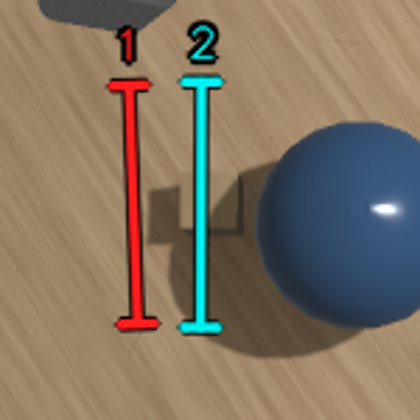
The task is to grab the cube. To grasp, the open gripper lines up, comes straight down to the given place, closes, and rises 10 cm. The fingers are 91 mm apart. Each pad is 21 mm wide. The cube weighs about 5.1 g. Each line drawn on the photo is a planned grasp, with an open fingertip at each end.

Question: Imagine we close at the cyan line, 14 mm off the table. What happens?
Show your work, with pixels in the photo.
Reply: Open fingertips: (201, 81) and (200, 327)
Way in: clear.
The fingers overlap it by 6 mm from their tips.
Width at the pads: 20 mm
Once gripped, the pads press on it head-on.
Weight: about 5.1 g
Center of mass: (212, 204), 3 mm horizontally from the middle of where it's gripped
The pads can hold that.
Answer: It's held firmly, and lifts cleanly.
